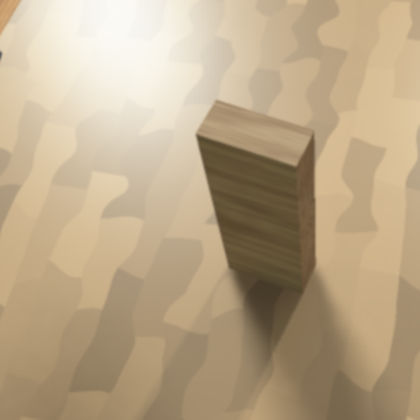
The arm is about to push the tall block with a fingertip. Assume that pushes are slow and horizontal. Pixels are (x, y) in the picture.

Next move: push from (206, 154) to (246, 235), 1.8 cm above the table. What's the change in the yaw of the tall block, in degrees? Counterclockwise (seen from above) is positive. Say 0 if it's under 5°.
33

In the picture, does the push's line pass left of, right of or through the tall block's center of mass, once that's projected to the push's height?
Left of it

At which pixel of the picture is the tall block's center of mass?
(265, 209)
